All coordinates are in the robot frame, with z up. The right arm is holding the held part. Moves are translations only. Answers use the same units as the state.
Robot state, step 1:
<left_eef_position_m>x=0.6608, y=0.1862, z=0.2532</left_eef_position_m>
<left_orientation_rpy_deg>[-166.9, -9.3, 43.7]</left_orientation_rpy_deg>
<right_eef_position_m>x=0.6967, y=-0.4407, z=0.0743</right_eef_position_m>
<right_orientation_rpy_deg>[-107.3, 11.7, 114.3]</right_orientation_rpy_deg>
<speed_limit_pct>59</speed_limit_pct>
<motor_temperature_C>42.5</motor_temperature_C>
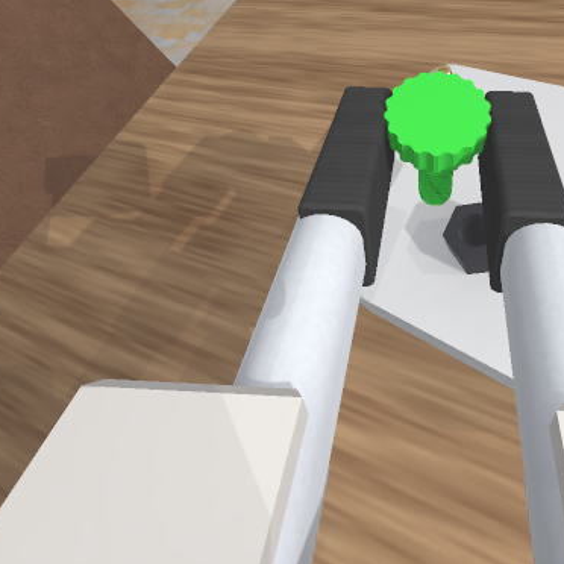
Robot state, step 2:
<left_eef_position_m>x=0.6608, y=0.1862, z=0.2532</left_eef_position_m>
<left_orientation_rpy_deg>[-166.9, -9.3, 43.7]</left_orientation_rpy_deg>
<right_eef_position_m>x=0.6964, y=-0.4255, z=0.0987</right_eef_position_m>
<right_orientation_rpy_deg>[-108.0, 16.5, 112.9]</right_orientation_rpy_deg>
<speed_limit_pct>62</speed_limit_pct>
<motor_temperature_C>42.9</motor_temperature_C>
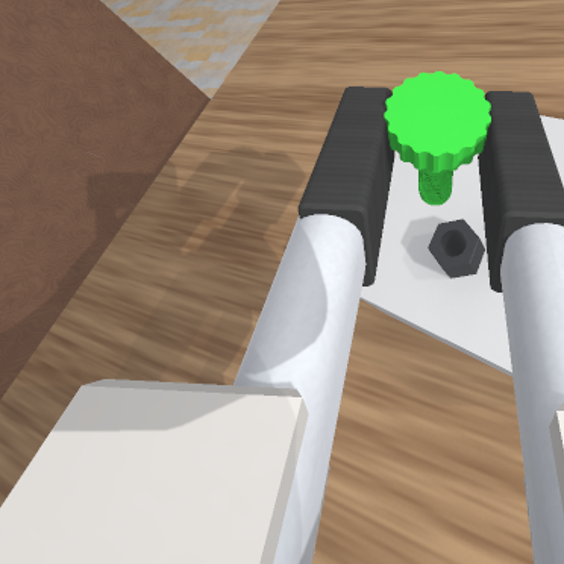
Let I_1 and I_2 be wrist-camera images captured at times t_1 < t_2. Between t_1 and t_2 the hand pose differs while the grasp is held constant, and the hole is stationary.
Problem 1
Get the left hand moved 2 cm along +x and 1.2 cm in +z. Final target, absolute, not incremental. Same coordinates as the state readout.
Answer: x=0.6808, y=0.1862, z=0.2652
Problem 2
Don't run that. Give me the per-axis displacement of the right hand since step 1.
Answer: x=-0.0003, y=0.0152, z=0.0244
